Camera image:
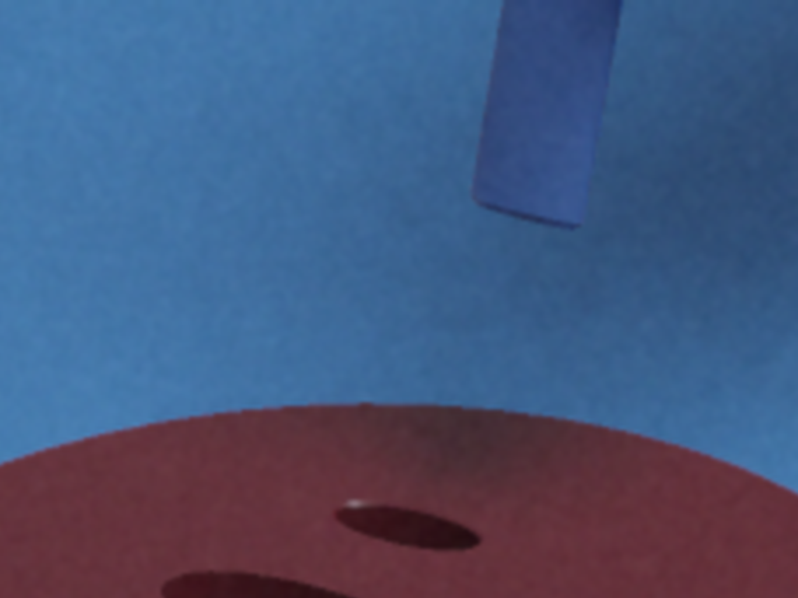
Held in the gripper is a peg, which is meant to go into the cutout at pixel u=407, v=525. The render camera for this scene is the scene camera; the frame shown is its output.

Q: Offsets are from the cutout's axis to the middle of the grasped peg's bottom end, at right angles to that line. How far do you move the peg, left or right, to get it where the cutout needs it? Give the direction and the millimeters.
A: 9.1 mm left
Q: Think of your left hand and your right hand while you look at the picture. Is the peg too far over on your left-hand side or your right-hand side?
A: It's too far over on the right-hand side.
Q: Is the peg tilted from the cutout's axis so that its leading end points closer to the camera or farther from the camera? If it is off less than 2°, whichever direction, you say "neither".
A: closer
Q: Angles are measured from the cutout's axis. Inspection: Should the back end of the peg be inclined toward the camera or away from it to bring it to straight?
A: The back end should be inclined 14° toward the camera.
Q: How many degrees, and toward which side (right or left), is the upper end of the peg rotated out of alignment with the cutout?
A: 10° to the right
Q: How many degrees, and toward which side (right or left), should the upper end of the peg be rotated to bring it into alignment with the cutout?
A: 10° to the left
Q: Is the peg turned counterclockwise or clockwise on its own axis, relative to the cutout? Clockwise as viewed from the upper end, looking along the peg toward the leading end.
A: clockwise
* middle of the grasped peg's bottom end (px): (524, 216)
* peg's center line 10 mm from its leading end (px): (548, 81)
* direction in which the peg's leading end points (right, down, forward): [-0.13, 0.94, 0.32]
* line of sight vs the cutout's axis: 63°
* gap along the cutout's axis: 25.2 mm
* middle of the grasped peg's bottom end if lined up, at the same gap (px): (402, 224)
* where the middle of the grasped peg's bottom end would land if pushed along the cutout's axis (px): (523, 519)
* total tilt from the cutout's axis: 17°
